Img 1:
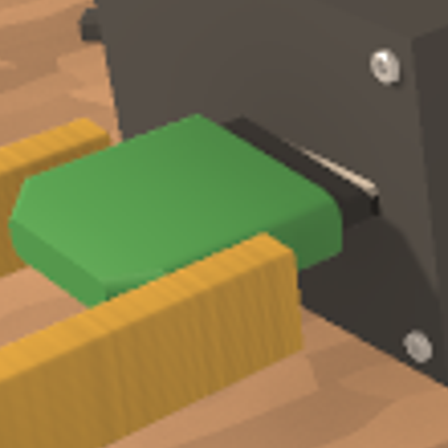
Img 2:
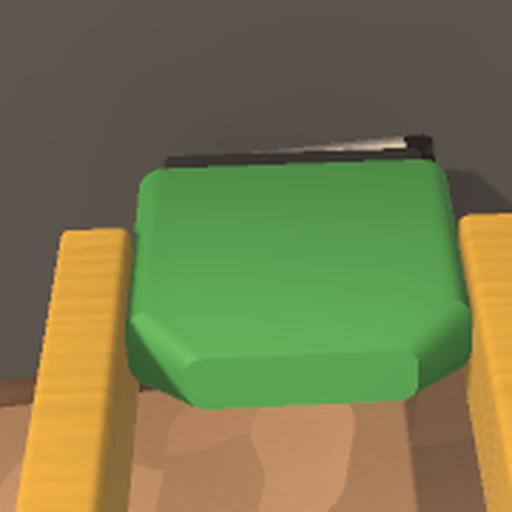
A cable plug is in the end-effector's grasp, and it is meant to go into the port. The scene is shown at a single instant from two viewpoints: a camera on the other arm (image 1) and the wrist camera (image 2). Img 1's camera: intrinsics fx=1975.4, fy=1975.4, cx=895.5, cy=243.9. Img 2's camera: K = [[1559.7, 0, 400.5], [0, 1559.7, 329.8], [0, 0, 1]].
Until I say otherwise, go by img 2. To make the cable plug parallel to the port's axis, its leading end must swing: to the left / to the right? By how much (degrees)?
0°
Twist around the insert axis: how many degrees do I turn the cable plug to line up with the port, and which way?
5°, counterclockwise
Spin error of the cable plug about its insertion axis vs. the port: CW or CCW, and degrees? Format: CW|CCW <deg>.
CW 5
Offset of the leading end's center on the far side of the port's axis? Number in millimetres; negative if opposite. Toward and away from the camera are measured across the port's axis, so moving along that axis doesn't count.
0.0
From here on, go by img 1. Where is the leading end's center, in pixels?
(305, 166)
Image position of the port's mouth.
(312, 169)
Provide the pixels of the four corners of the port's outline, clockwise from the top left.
(246, 121), (377, 185), (381, 219), (251, 154)
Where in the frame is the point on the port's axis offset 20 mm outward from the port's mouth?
(195, 218)
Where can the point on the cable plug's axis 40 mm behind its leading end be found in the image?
(59, 268)
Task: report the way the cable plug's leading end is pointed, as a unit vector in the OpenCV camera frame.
[0.63, -0.37, 0.68]
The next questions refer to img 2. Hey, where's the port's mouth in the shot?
(304, 167)
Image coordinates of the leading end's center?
(293, 168)
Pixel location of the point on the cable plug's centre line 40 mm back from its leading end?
(302, 379)
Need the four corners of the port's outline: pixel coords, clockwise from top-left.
(171, 161), (432, 133), (435, 173), (179, 201)
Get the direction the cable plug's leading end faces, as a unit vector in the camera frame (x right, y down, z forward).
[-0.08, -0.61, 0.79]
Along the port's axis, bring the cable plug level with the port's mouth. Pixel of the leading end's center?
(293, 168)
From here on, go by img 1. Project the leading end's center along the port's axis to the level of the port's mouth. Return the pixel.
(306, 165)
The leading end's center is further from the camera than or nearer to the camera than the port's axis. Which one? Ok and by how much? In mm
further, 1.2 mm
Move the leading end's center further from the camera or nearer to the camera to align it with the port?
nearer
